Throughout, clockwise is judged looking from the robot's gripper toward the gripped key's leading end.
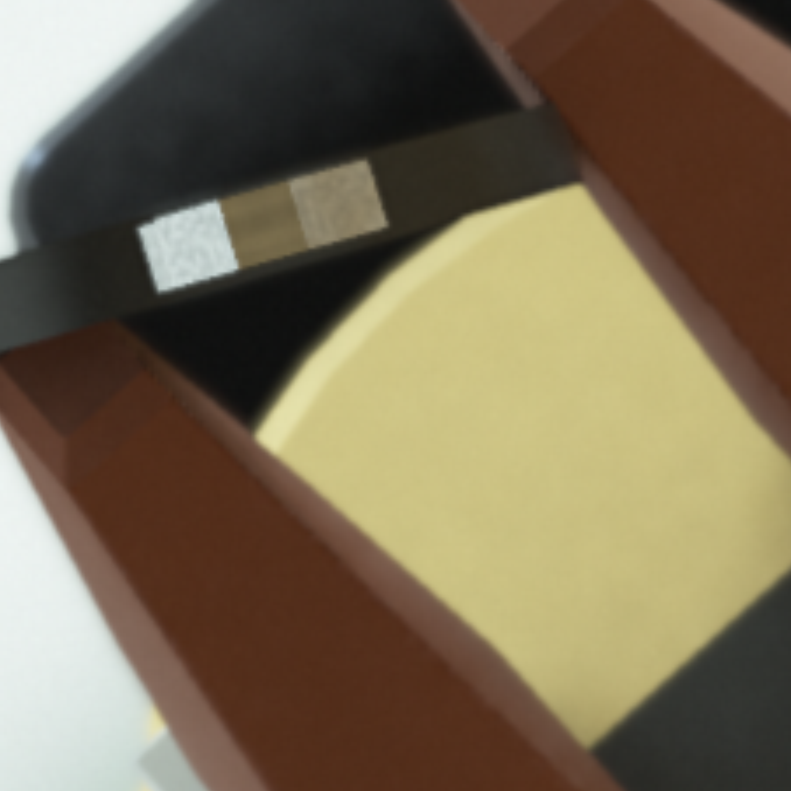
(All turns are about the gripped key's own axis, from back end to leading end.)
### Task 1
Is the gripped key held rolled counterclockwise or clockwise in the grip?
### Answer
Counterclockwise
